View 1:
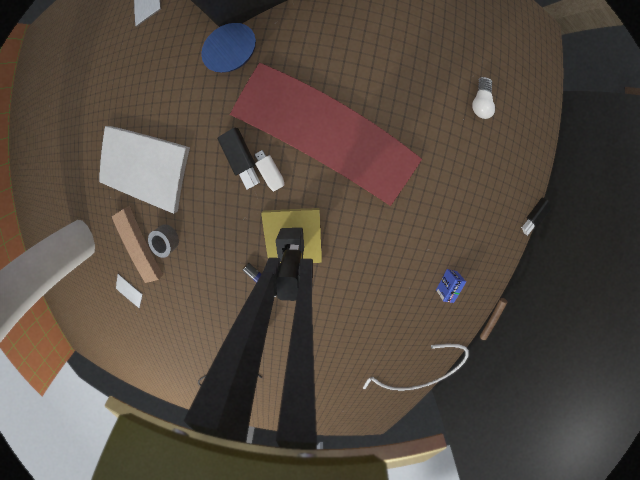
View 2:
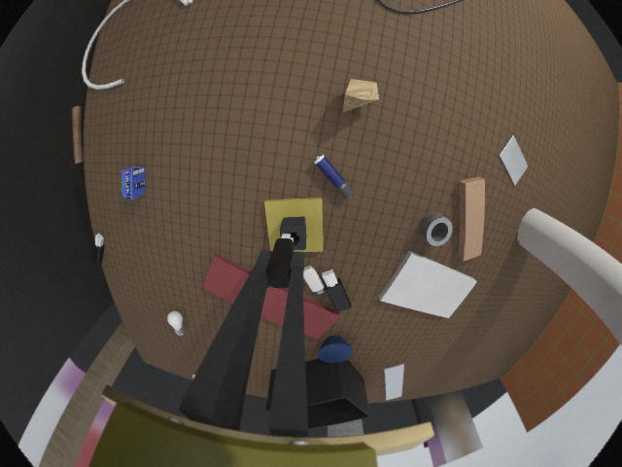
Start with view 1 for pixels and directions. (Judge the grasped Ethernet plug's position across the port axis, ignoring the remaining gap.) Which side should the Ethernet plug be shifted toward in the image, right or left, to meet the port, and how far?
Left, 4.8 mm
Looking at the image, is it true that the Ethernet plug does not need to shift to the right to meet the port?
Yes
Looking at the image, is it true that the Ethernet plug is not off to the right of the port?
No
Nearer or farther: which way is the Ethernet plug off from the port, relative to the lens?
Nearer
